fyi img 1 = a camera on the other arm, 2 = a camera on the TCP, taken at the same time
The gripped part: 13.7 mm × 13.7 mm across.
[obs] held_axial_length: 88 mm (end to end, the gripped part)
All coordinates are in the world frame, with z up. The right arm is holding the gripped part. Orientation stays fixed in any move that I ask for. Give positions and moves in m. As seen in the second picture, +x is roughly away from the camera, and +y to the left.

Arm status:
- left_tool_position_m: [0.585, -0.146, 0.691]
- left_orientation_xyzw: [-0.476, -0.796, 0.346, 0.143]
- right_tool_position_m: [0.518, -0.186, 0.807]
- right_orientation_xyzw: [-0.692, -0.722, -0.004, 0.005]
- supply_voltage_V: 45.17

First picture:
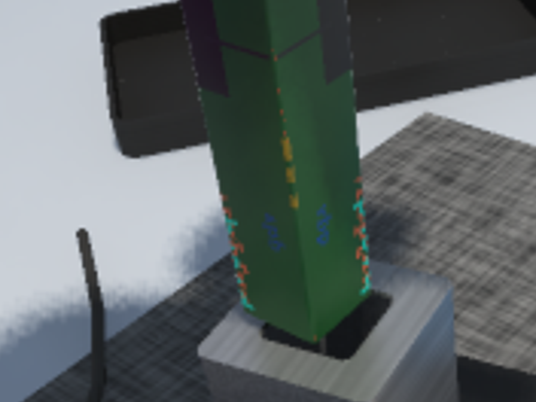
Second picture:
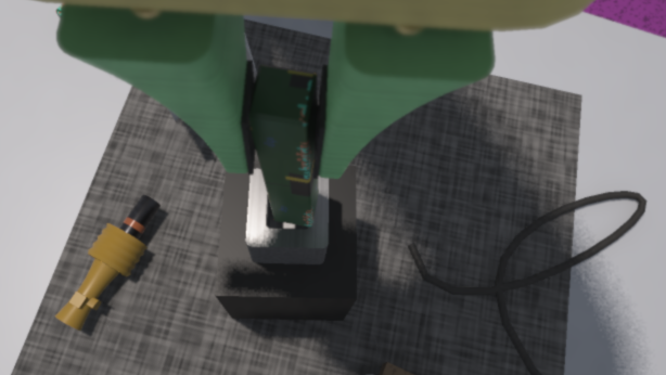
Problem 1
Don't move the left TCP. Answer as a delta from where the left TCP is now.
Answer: [0.000, 0.000, 0.000]
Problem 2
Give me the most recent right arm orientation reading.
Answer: [-0.692, -0.722, -0.004, 0.005]
